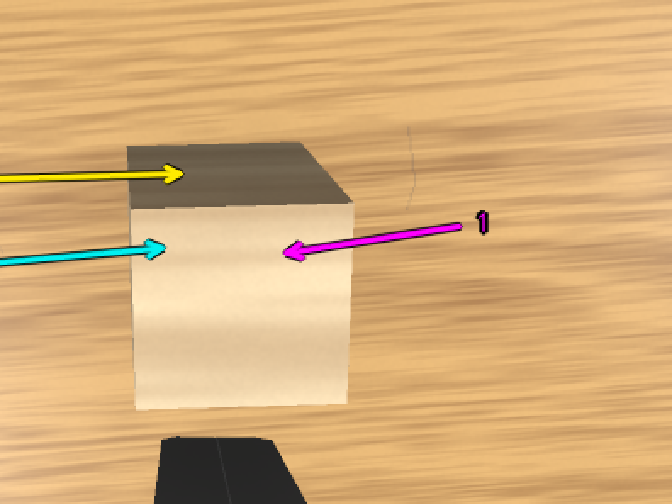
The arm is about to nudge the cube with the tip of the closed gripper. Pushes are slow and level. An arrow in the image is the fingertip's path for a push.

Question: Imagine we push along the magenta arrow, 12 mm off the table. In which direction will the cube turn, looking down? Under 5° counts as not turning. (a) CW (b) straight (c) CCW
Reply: b
